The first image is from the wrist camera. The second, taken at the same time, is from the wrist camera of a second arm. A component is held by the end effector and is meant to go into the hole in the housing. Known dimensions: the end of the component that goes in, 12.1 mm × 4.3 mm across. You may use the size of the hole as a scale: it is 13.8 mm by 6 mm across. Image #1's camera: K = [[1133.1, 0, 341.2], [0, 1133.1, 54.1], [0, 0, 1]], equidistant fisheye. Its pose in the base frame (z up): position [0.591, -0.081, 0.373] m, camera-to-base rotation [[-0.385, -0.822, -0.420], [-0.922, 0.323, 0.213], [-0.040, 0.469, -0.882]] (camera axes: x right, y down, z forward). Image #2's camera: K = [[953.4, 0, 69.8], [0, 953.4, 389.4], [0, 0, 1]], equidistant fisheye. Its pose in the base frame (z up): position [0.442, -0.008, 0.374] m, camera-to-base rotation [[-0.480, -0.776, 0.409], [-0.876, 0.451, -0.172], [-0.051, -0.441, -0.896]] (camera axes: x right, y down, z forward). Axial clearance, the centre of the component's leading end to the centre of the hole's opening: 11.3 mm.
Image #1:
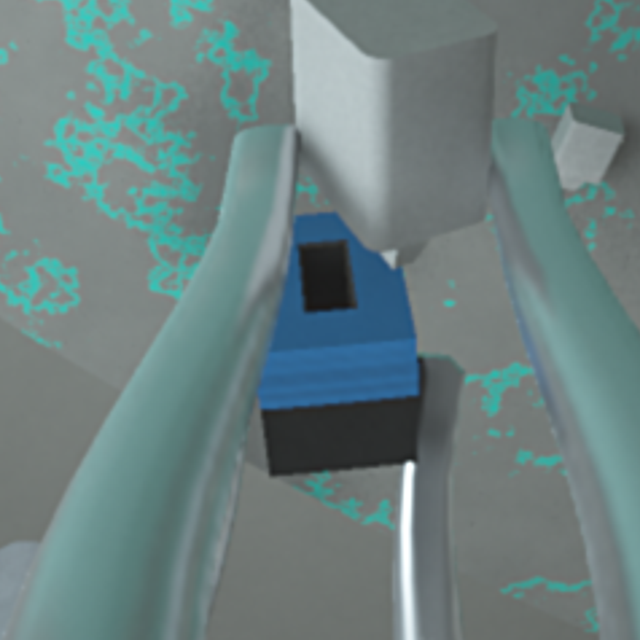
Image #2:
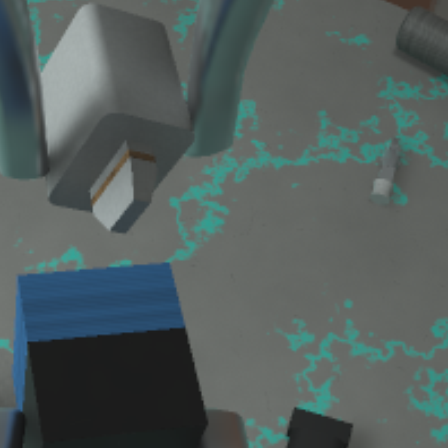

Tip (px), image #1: (388, 247)
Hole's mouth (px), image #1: (326, 275)
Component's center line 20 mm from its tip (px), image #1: (389, 106)
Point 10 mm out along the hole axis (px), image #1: (322, 215)
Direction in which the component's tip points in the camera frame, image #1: [0.02, 0.88, 0.47]
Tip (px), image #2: (129, 217)
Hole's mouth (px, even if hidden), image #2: (85, 323)
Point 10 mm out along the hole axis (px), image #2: (74, 266)
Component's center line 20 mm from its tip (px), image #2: (109, 115)
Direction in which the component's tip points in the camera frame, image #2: [0.12, 0.89, -0.44]
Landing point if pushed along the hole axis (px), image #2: (144, 282)
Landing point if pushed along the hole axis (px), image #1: (390, 316)
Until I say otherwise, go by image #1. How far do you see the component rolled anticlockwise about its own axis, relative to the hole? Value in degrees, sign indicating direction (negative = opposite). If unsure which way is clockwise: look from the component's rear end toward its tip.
20
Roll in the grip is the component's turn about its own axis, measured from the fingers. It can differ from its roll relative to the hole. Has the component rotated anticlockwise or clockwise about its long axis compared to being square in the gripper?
Anticlockwise
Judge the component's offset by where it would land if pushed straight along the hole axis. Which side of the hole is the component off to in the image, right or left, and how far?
Right, 8.1 mm
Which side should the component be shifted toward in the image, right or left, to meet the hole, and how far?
Left, 8.1 mm
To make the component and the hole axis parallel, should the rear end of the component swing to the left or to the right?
Left
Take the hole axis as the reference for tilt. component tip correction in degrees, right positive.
2
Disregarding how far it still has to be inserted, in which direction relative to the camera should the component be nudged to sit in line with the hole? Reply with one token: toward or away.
away
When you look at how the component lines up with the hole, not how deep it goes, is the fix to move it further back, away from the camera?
Yes
